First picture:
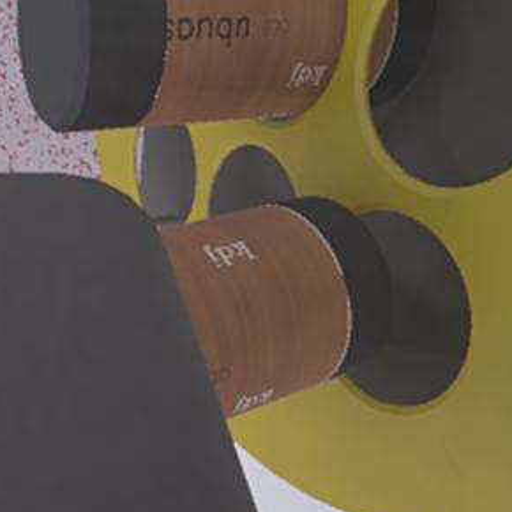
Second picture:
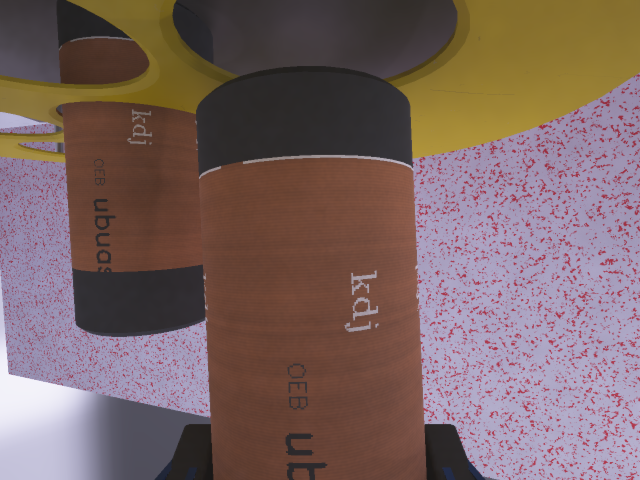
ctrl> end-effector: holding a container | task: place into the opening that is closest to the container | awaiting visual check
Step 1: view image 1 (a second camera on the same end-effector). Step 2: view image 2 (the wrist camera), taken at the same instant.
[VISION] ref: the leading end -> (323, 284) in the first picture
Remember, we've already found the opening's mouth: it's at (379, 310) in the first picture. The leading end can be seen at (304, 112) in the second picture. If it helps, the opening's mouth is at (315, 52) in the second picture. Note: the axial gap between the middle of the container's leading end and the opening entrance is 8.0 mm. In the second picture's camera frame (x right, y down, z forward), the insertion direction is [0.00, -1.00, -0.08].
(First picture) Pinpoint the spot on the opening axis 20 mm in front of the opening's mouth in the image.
(320, 323)

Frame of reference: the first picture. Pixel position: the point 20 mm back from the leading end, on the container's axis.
(267, 301)

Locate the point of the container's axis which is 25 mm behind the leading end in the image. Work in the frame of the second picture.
(308, 215)

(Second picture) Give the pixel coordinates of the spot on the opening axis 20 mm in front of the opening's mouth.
(315, 153)

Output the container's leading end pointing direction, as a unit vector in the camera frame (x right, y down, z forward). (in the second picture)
[-0.05, -1.00, -0.01]

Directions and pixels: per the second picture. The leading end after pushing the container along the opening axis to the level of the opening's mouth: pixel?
(304, 78)

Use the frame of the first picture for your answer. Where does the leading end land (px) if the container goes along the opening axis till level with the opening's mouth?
(345, 279)

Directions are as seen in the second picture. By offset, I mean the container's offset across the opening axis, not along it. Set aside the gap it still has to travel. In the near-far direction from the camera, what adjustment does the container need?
Move it nearer the camera.

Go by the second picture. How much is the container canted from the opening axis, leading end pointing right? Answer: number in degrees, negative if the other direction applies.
-3

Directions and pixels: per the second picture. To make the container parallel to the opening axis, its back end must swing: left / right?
left

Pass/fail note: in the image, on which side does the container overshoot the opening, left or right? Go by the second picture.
Left

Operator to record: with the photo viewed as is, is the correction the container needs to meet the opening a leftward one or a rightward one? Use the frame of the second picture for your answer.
Rightward

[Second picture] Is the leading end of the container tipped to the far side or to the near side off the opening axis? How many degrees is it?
far side, 4 degrees

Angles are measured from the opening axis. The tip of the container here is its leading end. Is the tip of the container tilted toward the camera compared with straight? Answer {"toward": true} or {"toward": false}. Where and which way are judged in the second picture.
{"toward": false}
